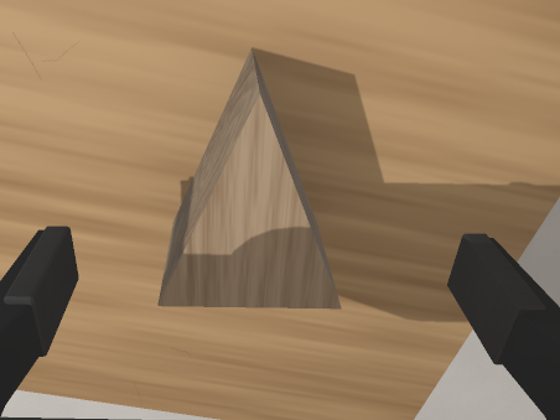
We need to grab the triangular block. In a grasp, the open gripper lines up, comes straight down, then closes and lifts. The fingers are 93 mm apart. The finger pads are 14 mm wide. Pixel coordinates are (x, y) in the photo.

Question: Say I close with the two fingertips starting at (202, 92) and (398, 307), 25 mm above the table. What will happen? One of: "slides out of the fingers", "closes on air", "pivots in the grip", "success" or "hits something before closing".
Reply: success
